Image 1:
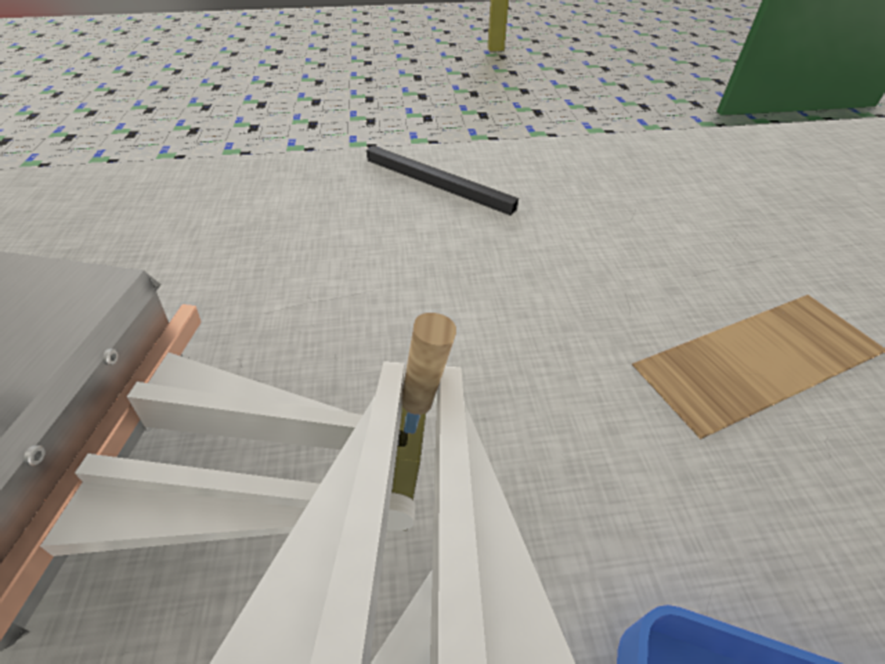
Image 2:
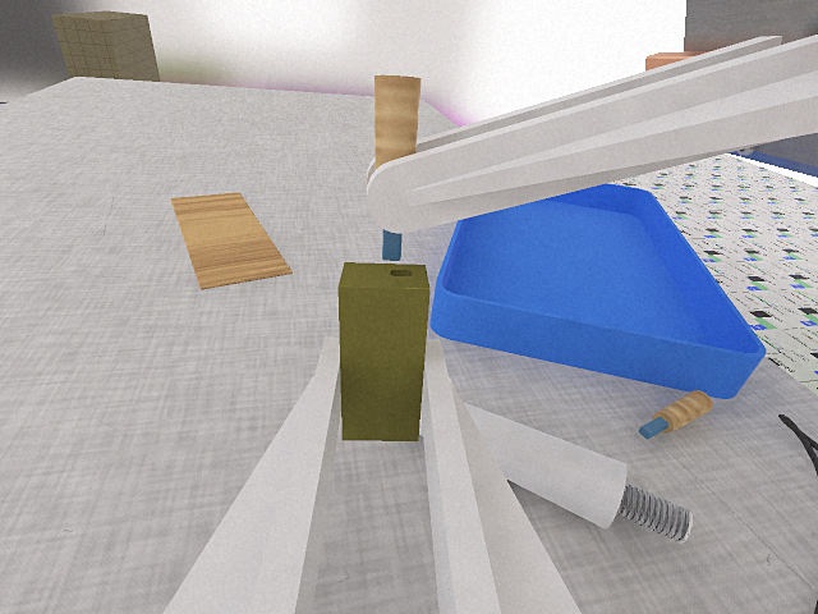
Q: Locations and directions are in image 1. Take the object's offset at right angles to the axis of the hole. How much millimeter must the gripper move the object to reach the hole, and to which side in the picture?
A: 2.1 mm to the left

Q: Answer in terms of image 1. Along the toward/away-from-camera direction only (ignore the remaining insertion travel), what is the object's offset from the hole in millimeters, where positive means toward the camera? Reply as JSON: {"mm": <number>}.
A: {"mm": -2.3}

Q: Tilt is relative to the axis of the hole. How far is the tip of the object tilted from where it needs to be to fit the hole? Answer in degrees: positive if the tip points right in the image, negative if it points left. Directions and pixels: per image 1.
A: -3°

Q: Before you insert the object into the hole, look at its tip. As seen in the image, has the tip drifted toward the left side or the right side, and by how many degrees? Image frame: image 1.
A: The left side, 3 degrees

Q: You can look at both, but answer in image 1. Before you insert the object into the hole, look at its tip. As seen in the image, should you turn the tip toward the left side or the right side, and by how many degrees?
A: The right side, 3 degrees
